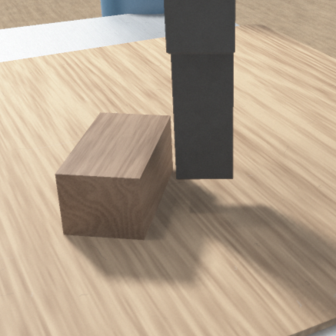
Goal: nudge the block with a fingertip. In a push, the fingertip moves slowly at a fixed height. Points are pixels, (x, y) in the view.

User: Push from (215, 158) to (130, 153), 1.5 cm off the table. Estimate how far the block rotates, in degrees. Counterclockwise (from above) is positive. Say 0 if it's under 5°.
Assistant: 23
